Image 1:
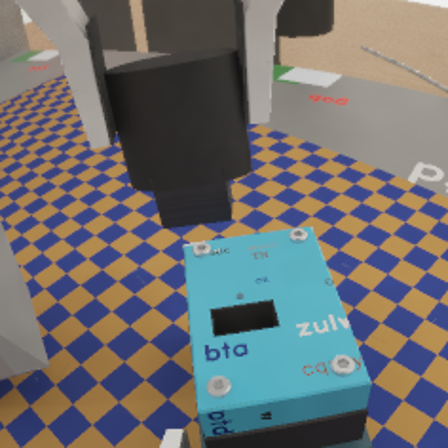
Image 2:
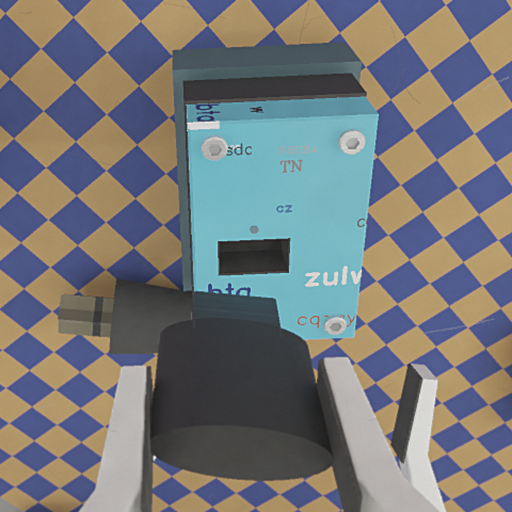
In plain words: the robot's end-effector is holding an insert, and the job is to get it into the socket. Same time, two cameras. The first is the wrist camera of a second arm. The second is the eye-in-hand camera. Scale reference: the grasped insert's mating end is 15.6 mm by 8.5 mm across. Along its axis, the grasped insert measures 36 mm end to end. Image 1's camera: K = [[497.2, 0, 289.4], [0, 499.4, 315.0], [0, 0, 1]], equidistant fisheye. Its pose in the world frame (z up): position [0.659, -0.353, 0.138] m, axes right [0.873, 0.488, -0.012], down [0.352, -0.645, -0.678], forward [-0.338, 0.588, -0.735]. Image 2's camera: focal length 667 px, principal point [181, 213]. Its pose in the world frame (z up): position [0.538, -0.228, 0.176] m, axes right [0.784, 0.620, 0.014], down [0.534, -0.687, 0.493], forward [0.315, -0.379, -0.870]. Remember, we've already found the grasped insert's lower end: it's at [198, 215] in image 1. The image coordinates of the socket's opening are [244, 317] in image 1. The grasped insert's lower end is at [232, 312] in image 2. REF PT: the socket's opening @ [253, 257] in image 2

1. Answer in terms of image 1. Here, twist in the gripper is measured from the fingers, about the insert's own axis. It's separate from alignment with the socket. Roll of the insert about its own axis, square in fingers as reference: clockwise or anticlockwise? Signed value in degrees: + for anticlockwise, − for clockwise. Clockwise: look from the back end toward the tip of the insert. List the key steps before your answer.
Across its tip, its midline runs from [167, 219] to [231, 211]
Square in the fingers, that would run from [166, 221] to [230, 209]
So it's rolled about 7° clockwise
Answer: -7
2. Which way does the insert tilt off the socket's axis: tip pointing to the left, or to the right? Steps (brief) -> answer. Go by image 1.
Tip at [198, 215]
30 mm back along its center line: [173, 88]
If it were straight, that would be at [180, 90]
The difference has a component of 7.4 px to the left
At about 5.15 px/mm, that's 7.4 / 5.15 = 1.4 mm
Its back end leans asin(1.4 / 30) = 3° that way, so its tip points to the right
Answer: right
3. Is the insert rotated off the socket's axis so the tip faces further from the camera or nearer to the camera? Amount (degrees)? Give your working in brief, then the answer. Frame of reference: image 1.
If it were straight, the insert would be seen about 55° from end-on
It's seen about 60° from end-on
Its back end leans 60 - 55 = 5° further from the camera, so its tip points nearer to the camera
Answer: nearer, 5°
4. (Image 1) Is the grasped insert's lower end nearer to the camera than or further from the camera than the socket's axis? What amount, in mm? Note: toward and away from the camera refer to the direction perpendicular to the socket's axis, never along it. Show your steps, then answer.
Image 1: tip at [198, 215], socket at [244, 317]
Image 2: tip at [232, 312], socket at [253, 257]
Let g be the gap along the axis, d the offset away from image 1's camera, and s the offset to the right in image 1
s ≈ -7.4 mm
In image 1 it looks 24.0 mm out along the axis: 0.68 g + 0.73 d + 0.03 s = 24.0
In image 2 it looks 9.5 mm out along the axis: 0.56 g - 0.82 d + 0.15 s = 9.5
Solving: g = 28.6 mm, d = 6.6 mm
Answer: further, 6.6 mm
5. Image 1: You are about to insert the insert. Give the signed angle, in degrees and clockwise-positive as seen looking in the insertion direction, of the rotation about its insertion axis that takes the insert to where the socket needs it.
-7°
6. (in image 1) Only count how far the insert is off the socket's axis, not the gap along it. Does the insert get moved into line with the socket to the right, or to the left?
right
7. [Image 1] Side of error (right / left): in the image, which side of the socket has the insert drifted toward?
Left
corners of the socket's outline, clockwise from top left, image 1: [211, 310], [271, 300], [278, 325], [214, 335]
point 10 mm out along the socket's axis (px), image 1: [240, 289]
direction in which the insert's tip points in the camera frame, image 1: [0.07, 0.72, 0.69]
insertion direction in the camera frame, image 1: [0.01, 0.68, 0.73]
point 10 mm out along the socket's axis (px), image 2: [258, 282]
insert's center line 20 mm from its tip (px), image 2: [236, 380]
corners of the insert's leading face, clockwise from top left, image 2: [196, 290], [273, 297], [267, 332], [192, 325]
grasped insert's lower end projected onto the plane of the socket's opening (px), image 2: [222, 234]
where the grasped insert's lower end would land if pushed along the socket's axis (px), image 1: [213, 303]
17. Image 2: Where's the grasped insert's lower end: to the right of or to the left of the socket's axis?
left
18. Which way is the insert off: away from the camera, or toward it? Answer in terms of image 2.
toward
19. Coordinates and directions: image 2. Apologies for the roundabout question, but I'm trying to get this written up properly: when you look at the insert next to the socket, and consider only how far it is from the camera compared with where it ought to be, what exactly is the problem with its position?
It's too close to the camera
